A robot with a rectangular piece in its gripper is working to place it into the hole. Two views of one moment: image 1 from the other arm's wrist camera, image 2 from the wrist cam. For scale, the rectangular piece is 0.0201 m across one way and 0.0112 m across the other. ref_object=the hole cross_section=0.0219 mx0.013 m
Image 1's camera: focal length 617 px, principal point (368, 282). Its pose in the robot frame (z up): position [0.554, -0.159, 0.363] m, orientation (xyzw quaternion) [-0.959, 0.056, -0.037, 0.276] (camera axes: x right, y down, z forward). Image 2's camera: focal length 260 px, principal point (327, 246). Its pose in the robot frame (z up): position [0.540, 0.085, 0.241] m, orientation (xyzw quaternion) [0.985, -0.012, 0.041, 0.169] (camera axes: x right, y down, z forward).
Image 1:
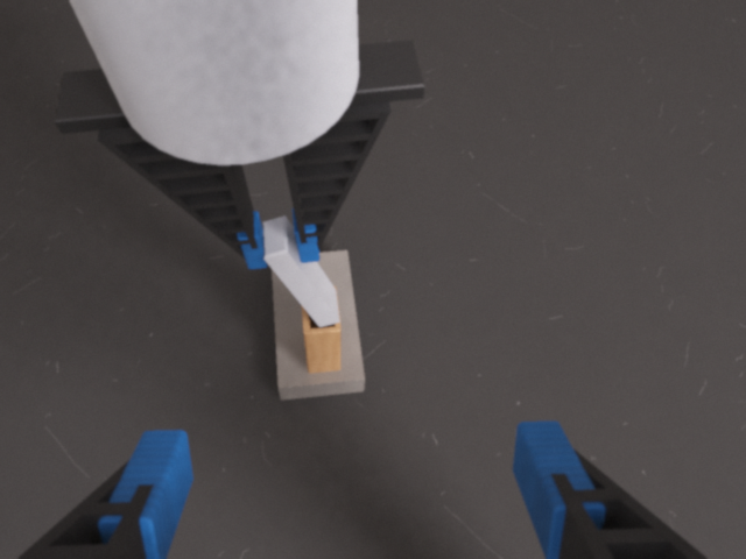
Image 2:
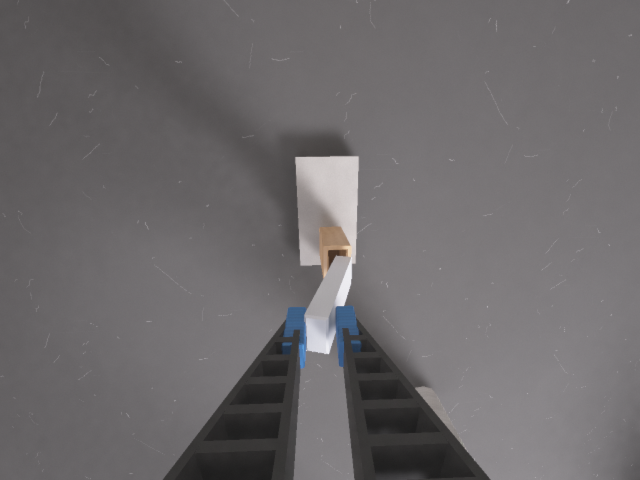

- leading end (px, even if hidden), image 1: (328, 309)
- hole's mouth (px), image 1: (320, 309)
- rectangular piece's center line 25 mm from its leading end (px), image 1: (312, 287)
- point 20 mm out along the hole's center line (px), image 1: (319, 289)
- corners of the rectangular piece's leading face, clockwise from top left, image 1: (319, 296), (334, 292), (338, 321), (322, 325)
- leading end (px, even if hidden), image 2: (343, 268)
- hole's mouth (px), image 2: (337, 264)
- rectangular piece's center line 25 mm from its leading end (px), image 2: (337, 285)
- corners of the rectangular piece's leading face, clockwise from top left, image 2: (337, 256), (350, 257), (350, 280), (337, 279)
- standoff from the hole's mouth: 3 mm
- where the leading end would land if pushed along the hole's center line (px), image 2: (343, 267)
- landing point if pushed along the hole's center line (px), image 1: (328, 311)
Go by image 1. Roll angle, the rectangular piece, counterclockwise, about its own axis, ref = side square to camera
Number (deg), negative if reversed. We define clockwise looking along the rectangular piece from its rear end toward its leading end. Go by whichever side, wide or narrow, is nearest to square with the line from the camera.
-26
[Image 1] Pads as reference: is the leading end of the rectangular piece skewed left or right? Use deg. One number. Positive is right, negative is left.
15
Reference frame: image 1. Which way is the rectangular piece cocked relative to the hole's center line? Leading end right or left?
right
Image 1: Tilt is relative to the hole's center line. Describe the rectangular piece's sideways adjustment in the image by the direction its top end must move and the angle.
Right, 18°
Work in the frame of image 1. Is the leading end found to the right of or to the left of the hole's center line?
right
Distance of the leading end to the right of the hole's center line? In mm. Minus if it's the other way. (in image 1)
4
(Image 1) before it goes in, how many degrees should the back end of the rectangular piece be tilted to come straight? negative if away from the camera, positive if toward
-2°
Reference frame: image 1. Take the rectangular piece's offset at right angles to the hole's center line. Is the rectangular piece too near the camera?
Yes
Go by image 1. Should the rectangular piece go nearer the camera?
No
